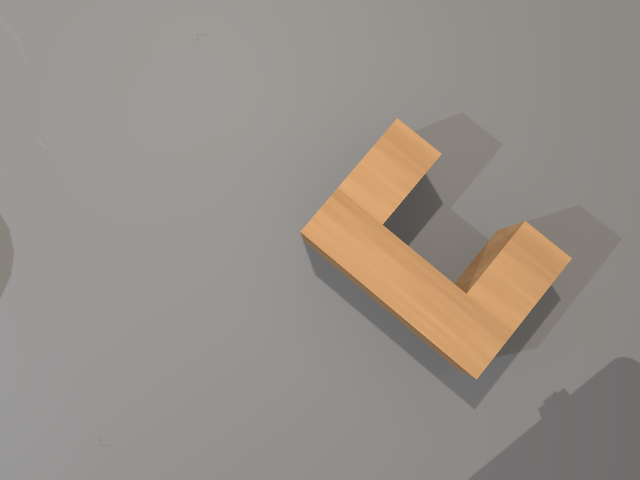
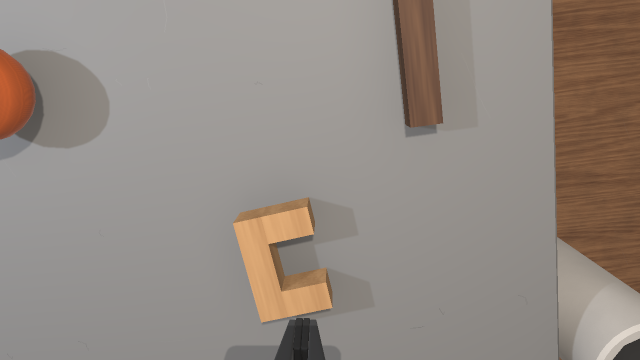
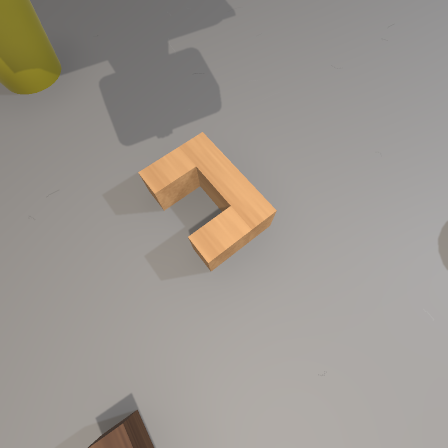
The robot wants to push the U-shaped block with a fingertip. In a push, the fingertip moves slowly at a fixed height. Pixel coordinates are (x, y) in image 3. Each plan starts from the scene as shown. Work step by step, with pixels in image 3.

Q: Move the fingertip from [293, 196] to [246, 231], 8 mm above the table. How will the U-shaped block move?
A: Center of mass: [211, 196]
Looking along the push, its line passes 34 mm left of the center of mass.
Pushing on the left turns it clockwise.
Answer: It slides, and turns clockwise by about 25° (seen from above).

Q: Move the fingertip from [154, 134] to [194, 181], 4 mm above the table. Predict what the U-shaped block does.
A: Center of mass: [211, 196]
The line of the push goes through the center of mass.
That leaves almost no lever to turn it.
Answer: It slides along with almost no turn.

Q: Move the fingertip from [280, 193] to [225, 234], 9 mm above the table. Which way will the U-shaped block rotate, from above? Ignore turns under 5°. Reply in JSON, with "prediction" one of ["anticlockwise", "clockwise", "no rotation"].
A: Center of mass: [211, 196]
Looking along the push, its line passes 26 mm left of the center of mass.
Pushing on the left turns it clockwise.
Answer: {"prediction": "clockwise"}

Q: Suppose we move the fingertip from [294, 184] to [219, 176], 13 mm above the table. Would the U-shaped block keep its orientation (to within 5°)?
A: Center of mass: [211, 196]
Looking along the push, its line passes 17 mm right of the center of mass.
Pushing on the right turns it counterclockwise.
Answer: No

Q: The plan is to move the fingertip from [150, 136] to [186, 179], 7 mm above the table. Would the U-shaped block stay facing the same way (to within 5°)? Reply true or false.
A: Center of mass: [211, 196]
Looking along the push, its line passes 4 mm right of the center of mass.
That leaves almost no lever to turn it.
Answer: true
